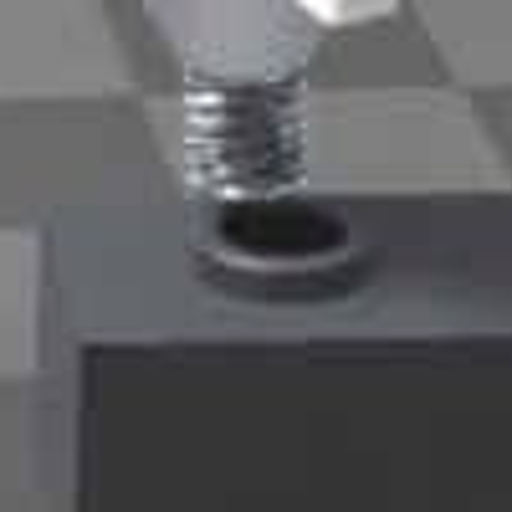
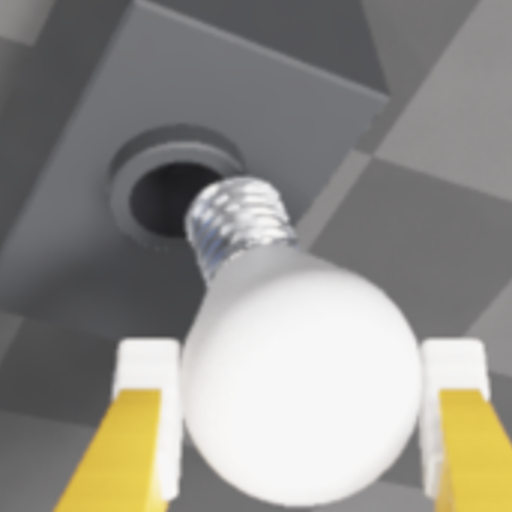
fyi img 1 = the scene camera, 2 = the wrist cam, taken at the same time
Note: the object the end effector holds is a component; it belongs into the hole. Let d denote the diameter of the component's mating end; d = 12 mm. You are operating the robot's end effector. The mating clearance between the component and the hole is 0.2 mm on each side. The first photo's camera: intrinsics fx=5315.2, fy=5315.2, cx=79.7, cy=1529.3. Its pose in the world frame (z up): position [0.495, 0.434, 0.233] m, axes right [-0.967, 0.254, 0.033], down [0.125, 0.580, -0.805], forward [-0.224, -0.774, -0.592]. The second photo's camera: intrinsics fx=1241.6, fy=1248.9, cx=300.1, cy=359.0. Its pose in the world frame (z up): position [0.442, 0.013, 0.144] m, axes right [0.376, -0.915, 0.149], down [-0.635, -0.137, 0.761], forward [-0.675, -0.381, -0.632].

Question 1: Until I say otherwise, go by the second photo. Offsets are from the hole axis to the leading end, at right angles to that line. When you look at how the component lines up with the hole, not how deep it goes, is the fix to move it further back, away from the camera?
No

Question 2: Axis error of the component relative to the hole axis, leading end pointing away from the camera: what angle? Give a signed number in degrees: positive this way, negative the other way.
-1

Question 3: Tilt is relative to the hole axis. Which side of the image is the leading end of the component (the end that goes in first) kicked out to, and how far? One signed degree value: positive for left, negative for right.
9°

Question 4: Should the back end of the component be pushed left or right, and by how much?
Left, 9°
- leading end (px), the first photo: (249, 186)
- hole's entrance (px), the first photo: (282, 231)
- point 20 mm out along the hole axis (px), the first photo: (294, 29)
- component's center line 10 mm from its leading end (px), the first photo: (246, 82)
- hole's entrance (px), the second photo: (180, 200)
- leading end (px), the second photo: (231, 212)
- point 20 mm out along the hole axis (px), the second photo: (196, 323)
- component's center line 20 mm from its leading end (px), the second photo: (280, 333)
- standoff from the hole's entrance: 2.3 mm
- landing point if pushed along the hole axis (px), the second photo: (229, 198)
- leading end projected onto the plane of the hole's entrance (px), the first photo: (248, 209)

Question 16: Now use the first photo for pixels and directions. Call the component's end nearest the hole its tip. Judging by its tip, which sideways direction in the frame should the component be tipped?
Left

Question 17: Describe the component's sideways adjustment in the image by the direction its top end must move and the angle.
Right, 5°
